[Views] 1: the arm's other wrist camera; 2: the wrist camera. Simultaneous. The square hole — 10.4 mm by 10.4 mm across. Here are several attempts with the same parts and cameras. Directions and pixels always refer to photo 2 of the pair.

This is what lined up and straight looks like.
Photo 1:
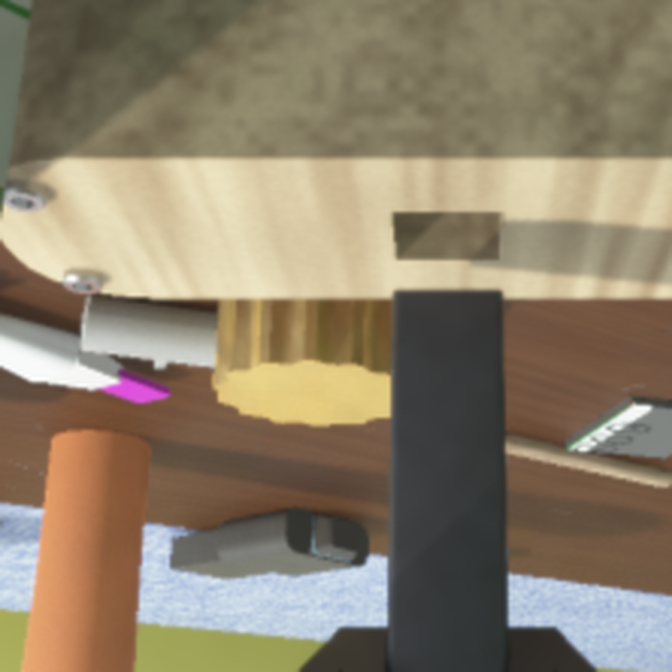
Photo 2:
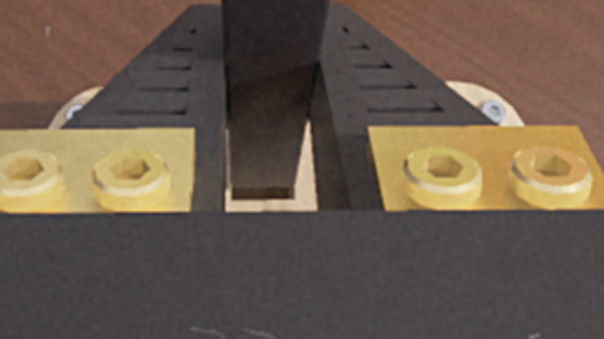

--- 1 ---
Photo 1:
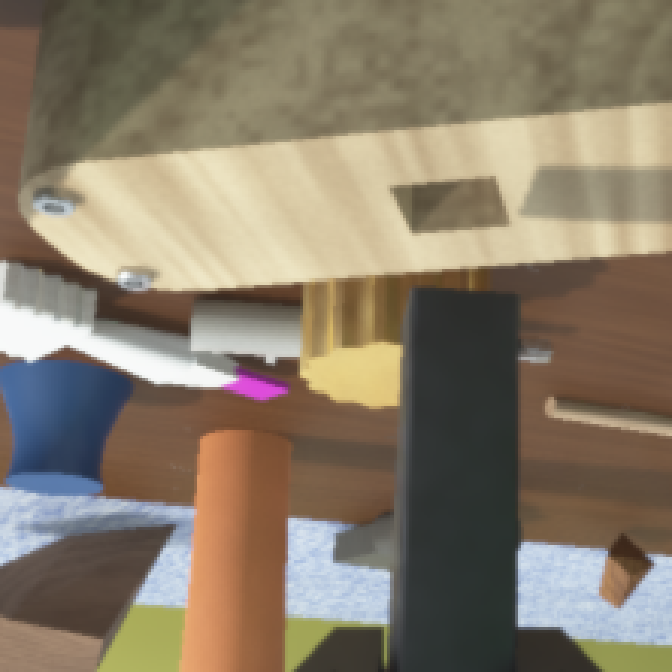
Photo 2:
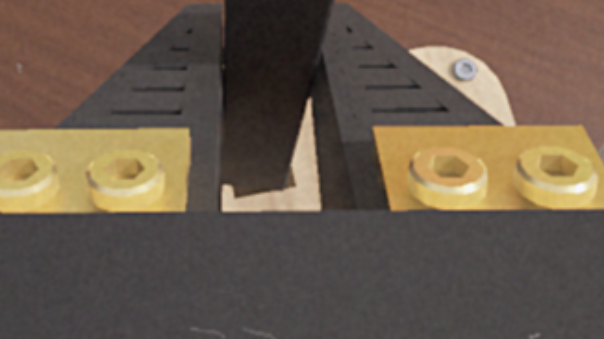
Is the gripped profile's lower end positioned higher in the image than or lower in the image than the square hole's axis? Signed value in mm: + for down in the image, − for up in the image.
2
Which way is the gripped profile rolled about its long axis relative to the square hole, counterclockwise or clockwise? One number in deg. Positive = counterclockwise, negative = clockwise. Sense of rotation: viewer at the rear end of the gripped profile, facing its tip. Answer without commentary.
-18
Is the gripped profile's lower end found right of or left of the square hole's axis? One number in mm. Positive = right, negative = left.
-1
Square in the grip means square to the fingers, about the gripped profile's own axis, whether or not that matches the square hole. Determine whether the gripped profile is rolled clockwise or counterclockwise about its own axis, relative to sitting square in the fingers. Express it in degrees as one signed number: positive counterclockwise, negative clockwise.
-7
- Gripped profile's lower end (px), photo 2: [255, 156]
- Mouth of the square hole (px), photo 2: [259, 162]
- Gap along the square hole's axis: 12 mm

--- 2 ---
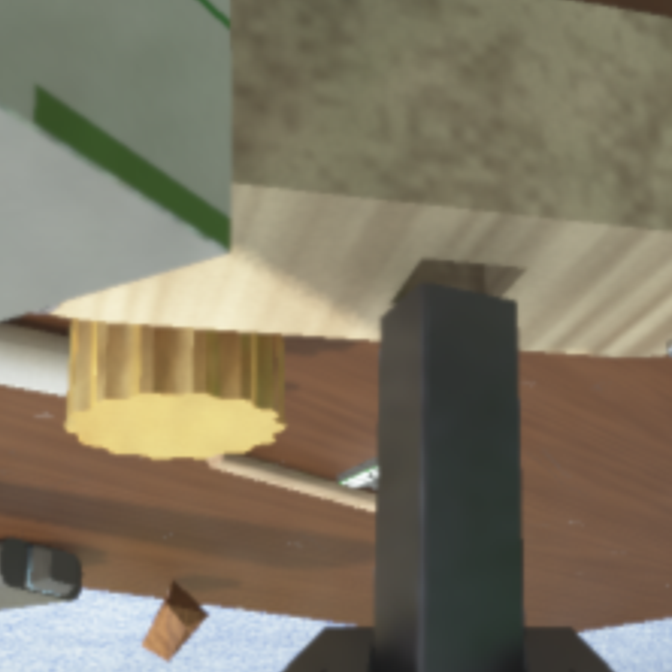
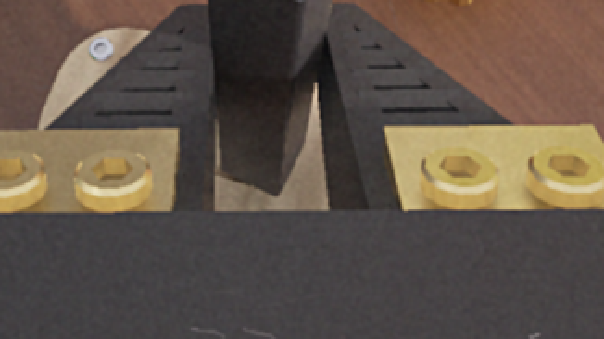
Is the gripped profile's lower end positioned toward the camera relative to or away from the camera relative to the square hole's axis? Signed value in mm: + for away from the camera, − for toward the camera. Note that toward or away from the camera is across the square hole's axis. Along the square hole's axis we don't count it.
-1
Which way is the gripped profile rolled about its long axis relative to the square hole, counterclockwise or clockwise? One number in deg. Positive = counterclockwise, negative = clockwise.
-8
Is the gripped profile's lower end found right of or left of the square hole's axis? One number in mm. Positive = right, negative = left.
1
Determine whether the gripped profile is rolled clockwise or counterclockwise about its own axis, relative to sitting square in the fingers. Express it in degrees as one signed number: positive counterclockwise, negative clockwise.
-27
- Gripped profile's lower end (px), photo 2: [262, 155]
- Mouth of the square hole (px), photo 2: [256, 153]
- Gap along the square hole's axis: 3 mm

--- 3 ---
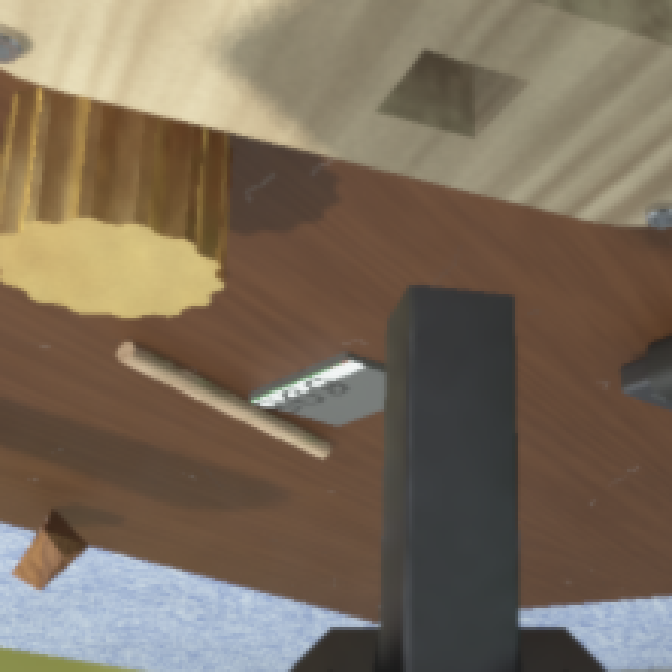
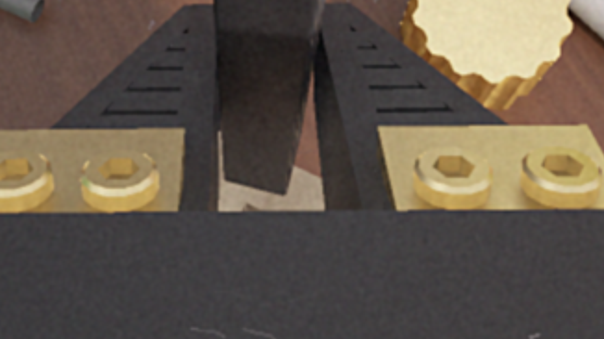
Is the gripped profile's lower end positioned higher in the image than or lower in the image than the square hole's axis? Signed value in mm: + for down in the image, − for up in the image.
-10
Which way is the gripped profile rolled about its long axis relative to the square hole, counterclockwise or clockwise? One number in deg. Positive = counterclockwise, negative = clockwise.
12
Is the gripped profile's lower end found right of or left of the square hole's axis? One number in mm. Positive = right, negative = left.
0
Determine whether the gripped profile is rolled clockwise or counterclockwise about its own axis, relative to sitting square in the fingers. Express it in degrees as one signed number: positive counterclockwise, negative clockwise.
-15
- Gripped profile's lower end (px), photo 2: [262, 157]
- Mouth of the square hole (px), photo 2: [260, 244]
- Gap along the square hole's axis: 16 mm
